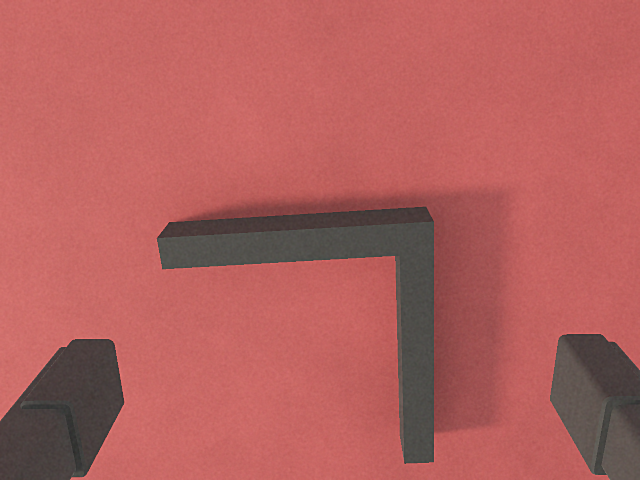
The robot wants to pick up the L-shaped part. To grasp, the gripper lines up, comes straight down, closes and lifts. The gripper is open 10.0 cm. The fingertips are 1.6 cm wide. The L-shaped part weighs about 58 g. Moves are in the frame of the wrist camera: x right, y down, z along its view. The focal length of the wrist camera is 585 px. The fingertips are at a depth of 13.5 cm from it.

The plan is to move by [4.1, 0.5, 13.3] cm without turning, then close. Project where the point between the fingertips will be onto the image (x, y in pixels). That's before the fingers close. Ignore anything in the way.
[416, 317]

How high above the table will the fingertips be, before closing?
0.8 cm

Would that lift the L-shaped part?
Yes.

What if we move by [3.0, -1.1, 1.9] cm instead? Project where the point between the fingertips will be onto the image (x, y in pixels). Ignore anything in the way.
[446, 313]

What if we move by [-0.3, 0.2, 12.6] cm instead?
[320, 311]
